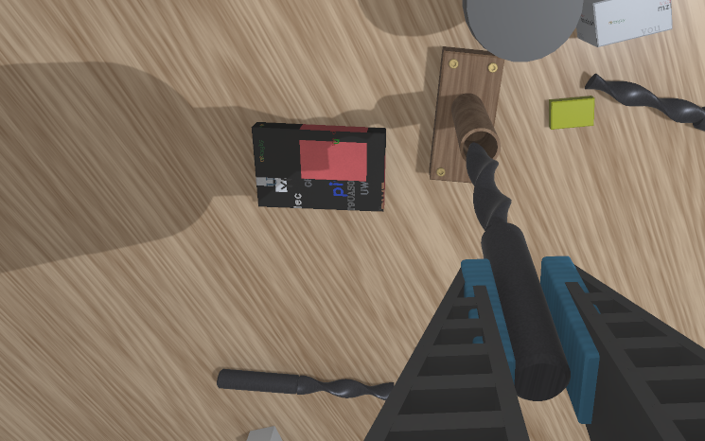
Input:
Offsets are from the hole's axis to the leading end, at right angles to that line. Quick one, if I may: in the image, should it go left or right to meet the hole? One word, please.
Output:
right
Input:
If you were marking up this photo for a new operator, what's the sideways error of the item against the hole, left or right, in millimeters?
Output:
Left, 1.2 mm
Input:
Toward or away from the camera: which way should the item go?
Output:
Toward the camera
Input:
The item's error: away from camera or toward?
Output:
Away from the camera.
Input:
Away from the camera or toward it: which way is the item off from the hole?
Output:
away
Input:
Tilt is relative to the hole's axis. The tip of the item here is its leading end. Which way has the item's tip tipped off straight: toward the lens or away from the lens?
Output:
Toward the lens, by 2°.
